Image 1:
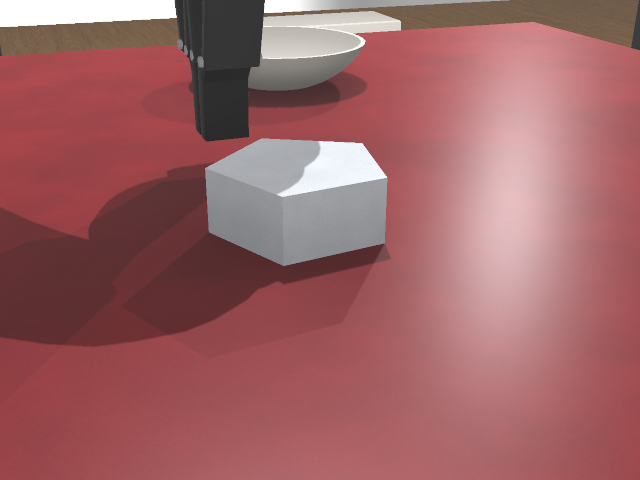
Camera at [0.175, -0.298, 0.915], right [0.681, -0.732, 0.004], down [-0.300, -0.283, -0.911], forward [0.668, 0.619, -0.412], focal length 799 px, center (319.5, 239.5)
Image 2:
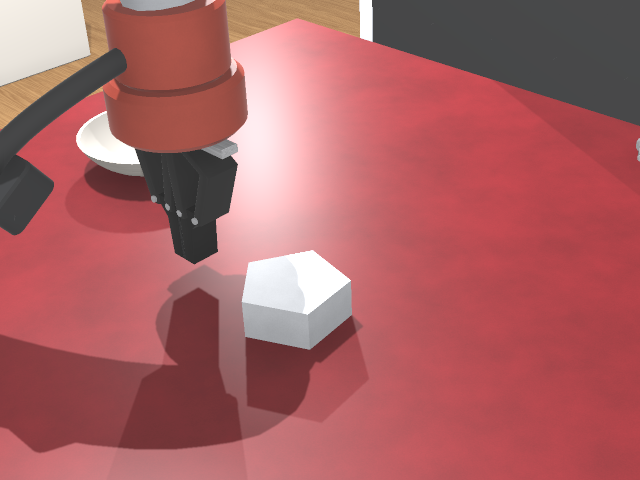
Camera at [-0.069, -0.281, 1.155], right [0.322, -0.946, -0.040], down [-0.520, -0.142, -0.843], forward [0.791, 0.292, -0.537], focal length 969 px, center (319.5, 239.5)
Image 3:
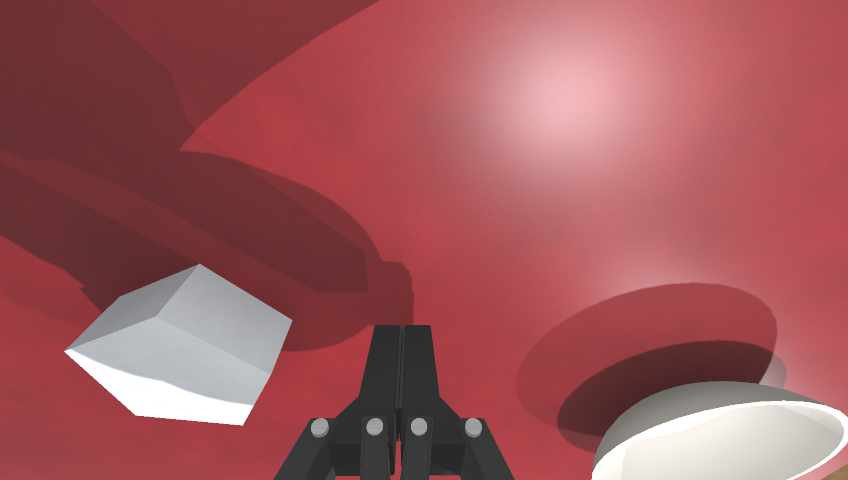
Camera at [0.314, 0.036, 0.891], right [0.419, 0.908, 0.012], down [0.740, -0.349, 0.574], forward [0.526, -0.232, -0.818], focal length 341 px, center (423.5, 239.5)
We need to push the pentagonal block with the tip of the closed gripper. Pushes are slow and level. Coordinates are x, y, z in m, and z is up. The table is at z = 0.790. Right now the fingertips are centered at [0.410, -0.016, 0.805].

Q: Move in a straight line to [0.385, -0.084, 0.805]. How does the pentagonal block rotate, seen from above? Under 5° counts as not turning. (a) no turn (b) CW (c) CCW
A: a

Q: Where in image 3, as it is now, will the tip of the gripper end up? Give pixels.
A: [222, 353]

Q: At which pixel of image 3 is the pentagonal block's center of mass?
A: [196, 351]
